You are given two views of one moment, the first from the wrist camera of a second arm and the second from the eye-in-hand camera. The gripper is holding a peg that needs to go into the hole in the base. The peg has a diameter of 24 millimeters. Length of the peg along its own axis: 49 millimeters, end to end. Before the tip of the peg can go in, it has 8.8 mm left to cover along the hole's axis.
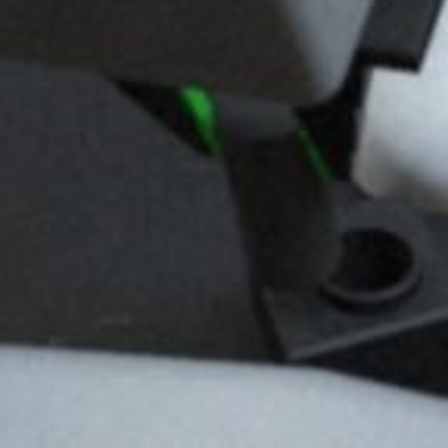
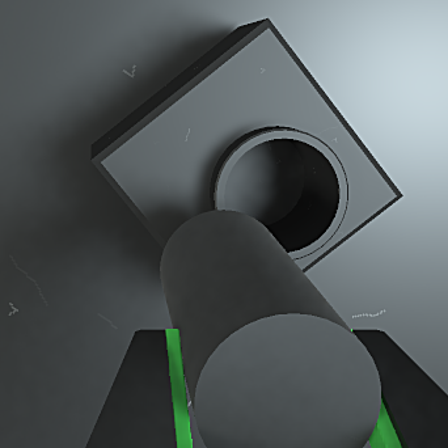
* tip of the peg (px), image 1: [293, 255]
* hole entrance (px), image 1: [366, 259]
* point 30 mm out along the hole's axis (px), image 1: [360, 168]
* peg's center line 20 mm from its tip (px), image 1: [283, 197]
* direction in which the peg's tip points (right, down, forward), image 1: [0.07, 0.72, 0.69]
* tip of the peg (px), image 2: [220, 268]
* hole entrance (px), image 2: [282, 196]
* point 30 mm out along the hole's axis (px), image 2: [331, 229]
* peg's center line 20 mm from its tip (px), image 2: [241, 310]
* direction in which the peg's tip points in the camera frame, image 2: [-0.03, -0.18, 0.98]
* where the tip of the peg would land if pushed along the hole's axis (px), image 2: [213, 256]
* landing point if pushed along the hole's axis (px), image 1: [296, 281]

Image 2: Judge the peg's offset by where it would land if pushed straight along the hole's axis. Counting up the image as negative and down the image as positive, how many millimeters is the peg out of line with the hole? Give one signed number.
+12.8 mm

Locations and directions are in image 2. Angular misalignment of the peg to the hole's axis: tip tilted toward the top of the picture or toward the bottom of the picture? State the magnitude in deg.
4 deg up

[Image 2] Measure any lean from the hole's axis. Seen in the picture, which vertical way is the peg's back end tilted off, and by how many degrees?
Down, 4°
